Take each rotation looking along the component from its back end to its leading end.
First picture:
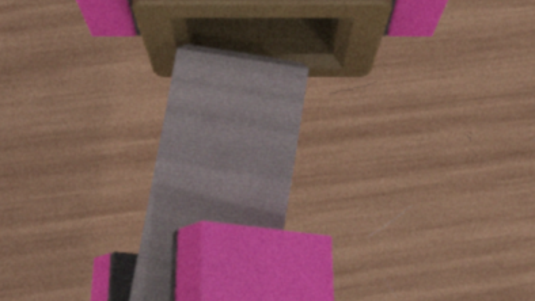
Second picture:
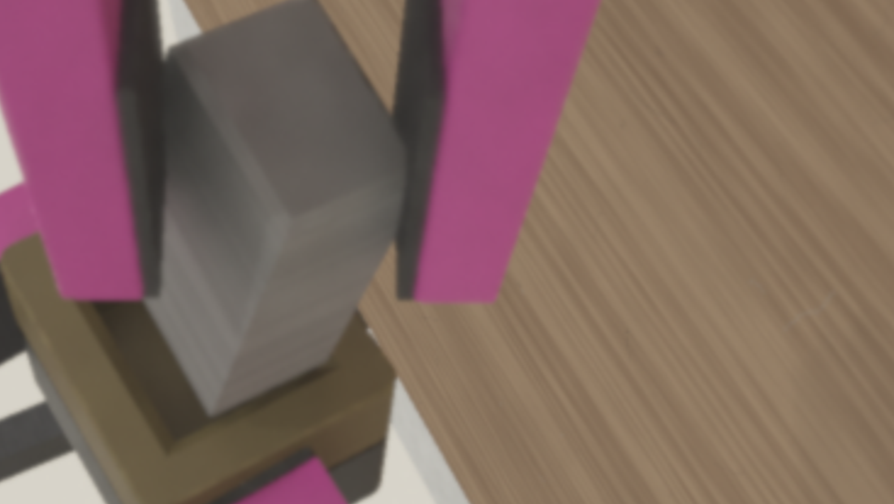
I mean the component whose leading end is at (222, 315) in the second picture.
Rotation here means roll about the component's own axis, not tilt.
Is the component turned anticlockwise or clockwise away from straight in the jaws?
anticlockwise
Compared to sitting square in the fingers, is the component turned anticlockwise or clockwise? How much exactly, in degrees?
anticlockwise, 30.4°
